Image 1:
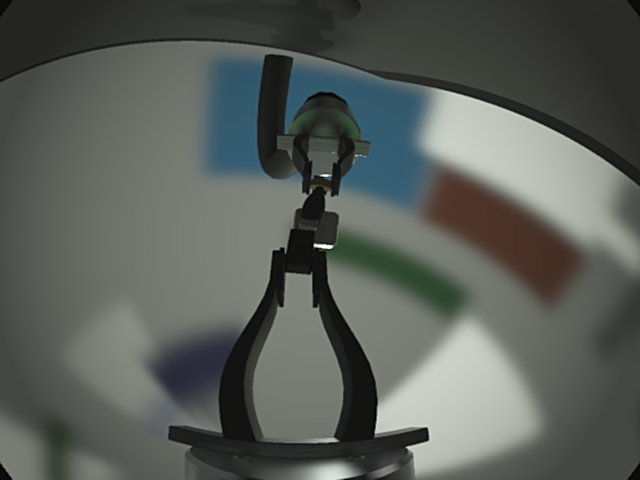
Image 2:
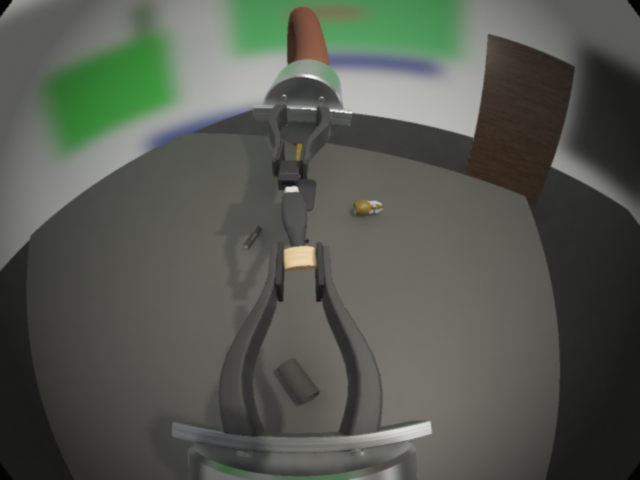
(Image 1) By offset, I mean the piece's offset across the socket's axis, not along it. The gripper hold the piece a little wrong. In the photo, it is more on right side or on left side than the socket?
Right side
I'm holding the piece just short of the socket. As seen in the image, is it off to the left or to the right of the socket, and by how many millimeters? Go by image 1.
To the right, 2 mm
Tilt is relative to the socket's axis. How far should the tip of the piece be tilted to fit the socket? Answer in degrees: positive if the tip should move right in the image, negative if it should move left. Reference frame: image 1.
+7°
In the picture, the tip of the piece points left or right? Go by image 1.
left
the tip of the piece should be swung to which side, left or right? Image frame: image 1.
right
